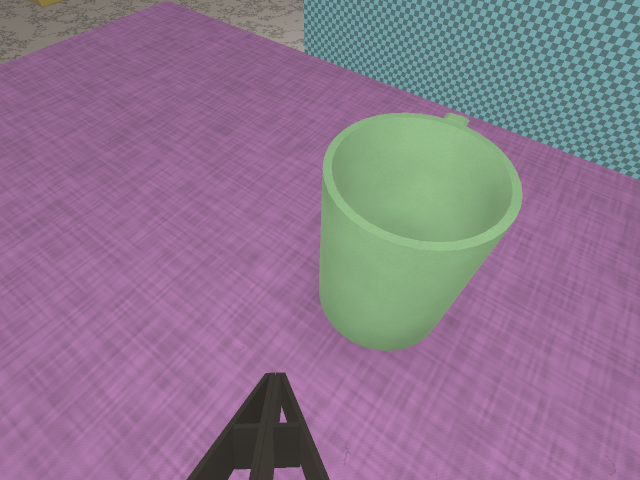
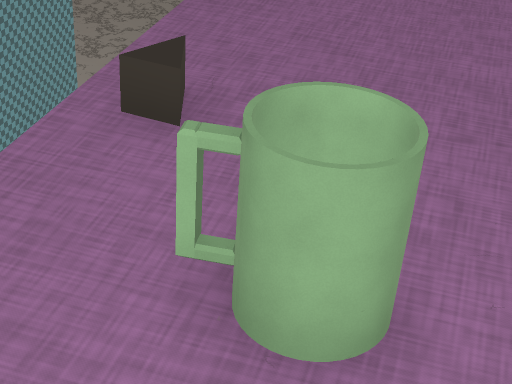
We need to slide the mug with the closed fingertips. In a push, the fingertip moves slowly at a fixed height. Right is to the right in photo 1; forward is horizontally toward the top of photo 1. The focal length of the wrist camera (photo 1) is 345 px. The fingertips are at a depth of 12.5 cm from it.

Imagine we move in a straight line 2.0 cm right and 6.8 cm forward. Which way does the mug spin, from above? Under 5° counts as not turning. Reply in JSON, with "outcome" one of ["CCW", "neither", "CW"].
{"outcome": "CW"}
